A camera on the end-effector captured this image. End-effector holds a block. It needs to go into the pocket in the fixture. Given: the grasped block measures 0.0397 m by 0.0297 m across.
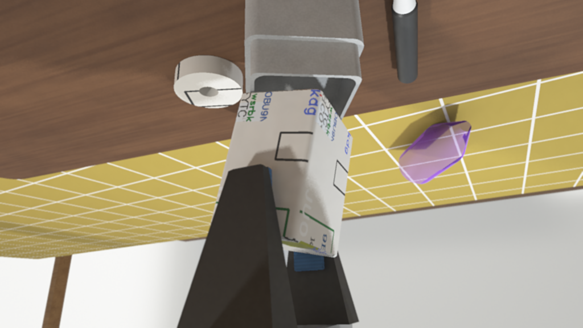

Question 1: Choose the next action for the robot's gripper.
Tilt the block's back end 12° to the right and 3° nearer to the camera, pivoting on its leading end. Twist it 30° clockwise, as seen from its back end. Then push it straight in.
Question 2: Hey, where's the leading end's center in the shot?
[301, 116]
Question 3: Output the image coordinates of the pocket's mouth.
[299, 109]
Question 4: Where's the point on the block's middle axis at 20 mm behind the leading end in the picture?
[292, 167]
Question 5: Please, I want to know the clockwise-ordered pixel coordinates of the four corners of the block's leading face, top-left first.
[242, 92], [319, 88], [351, 137], [288, 137]
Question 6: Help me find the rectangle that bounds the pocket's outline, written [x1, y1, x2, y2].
[253, 74, 358, 134]
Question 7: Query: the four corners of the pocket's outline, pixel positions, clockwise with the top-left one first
[254, 74], [358, 78], [331, 134], [253, 133]
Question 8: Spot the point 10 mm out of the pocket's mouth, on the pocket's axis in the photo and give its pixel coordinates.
[300, 133]
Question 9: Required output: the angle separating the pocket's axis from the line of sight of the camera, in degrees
62
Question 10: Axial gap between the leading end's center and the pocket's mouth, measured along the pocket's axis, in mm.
3.7 mm
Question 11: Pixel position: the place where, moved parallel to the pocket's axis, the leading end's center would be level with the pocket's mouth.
[301, 107]
